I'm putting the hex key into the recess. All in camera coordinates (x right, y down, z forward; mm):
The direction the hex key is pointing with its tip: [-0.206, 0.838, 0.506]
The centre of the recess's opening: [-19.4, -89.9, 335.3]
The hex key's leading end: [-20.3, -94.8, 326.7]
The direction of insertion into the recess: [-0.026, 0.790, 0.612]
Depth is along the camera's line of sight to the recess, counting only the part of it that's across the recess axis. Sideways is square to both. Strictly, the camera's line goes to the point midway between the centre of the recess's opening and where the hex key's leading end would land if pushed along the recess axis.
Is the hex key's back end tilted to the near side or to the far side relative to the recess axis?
far side

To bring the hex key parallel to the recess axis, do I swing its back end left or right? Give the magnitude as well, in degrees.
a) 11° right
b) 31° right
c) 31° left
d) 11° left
d

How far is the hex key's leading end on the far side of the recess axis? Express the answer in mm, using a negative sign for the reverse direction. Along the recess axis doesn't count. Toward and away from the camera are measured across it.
-3.8

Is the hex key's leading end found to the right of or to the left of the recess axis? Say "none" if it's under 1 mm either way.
left
